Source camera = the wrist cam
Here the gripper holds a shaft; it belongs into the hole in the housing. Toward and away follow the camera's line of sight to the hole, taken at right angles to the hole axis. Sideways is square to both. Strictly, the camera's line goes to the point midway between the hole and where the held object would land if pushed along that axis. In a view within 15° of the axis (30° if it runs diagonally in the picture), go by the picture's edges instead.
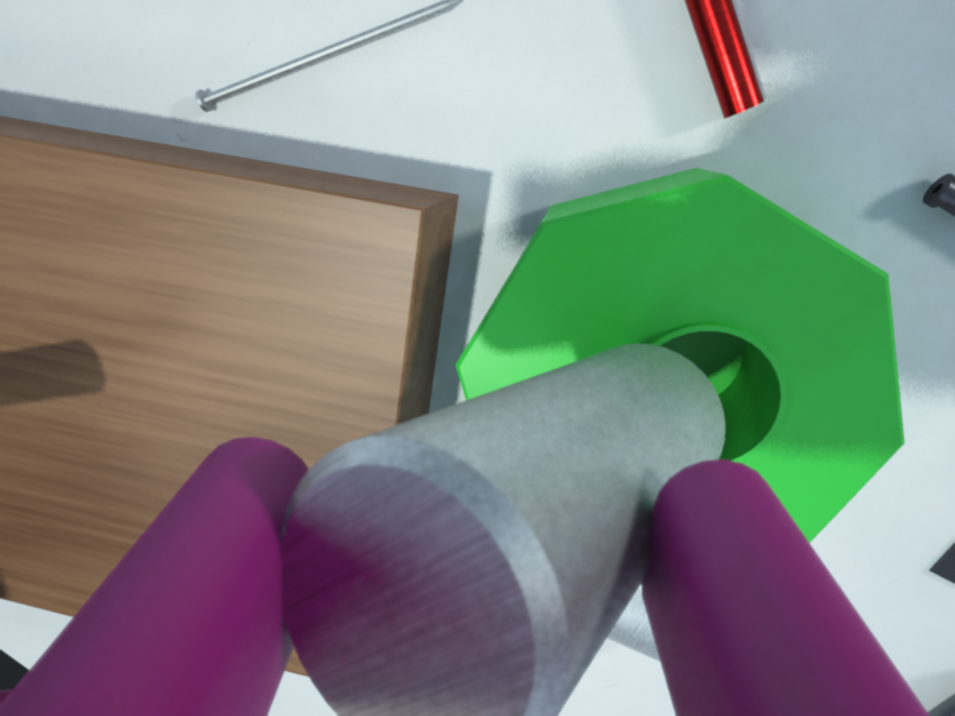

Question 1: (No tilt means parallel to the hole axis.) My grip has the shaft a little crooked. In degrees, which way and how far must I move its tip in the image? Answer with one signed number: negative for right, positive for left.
15°
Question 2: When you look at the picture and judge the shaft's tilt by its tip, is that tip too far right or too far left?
The tip is too far right.
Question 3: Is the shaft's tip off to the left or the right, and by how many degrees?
The right, 15°
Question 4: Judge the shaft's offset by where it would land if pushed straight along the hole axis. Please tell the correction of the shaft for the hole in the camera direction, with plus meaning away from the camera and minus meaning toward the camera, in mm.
+6.1 mm
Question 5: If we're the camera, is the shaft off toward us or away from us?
toward us
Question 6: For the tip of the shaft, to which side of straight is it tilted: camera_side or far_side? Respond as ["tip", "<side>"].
["tip", "far_side"]
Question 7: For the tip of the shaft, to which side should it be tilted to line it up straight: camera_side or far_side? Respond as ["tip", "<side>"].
["tip", "camera_side"]
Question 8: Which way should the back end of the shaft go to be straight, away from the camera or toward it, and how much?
Away from the camera, 16 degrees.
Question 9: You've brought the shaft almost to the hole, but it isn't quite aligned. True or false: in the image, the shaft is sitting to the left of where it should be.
True
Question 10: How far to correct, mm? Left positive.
-12.6 mm
